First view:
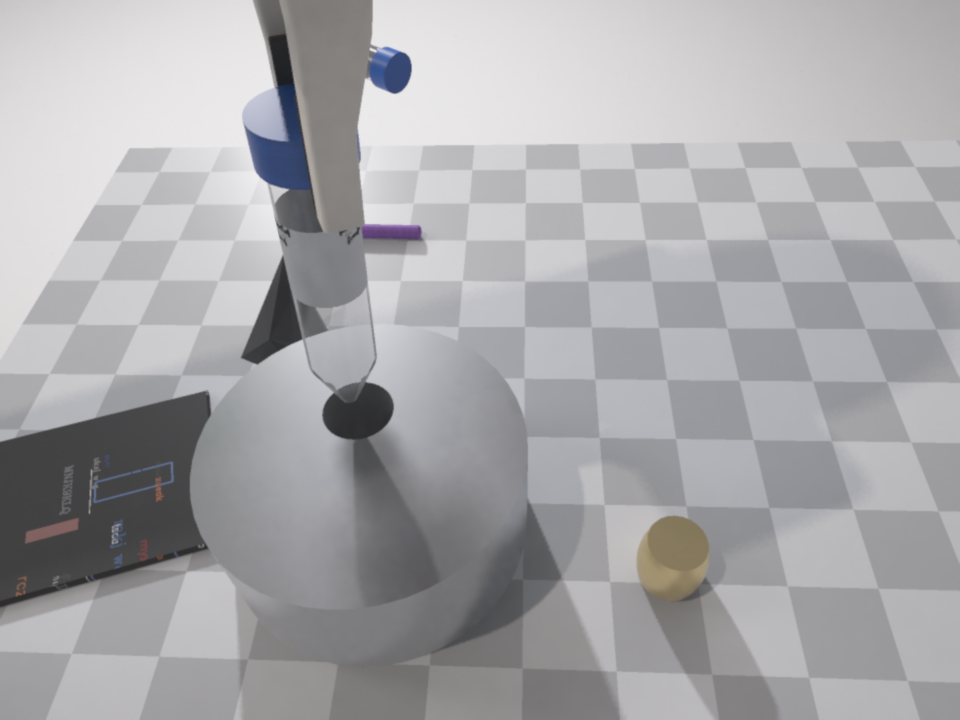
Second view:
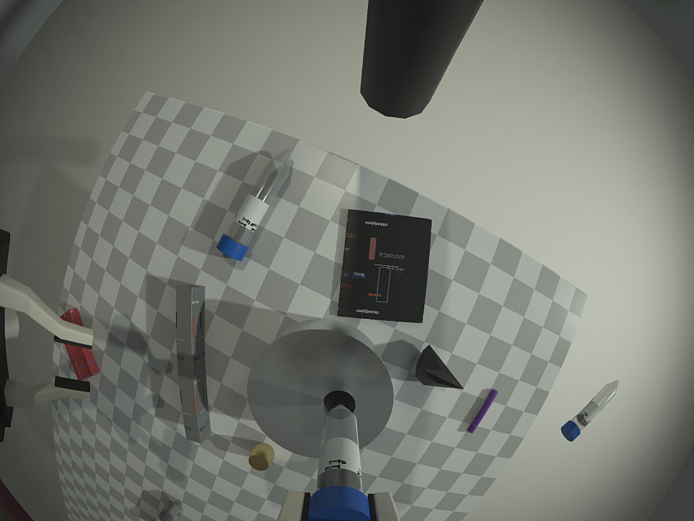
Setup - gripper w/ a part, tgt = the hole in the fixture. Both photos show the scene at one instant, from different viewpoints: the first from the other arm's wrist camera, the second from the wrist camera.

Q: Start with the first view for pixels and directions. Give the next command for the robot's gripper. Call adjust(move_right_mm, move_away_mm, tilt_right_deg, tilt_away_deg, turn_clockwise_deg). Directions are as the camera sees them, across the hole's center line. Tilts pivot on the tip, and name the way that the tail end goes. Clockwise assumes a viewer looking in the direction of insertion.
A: adjust(1.5, -1.0, -4, 0, 0)
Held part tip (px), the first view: (349, 396)
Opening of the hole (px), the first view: (358, 409)
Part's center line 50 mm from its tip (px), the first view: (329, 281)
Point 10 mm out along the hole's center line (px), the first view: (353, 391)
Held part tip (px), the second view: (340, 407)
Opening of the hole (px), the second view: (338, 405)
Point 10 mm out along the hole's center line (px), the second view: (338, 411)
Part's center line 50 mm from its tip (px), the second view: (339, 452)
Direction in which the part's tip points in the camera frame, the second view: [-0.01, -0.01, 1.00]
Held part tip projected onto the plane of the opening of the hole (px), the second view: (340, 403)
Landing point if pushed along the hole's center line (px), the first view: (352, 408)

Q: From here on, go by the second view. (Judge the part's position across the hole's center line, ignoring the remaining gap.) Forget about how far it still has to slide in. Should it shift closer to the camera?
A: No

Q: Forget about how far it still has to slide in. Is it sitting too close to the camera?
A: Yes

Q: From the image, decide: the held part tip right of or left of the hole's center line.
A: Right

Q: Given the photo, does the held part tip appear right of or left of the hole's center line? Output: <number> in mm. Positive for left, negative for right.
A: -1.1
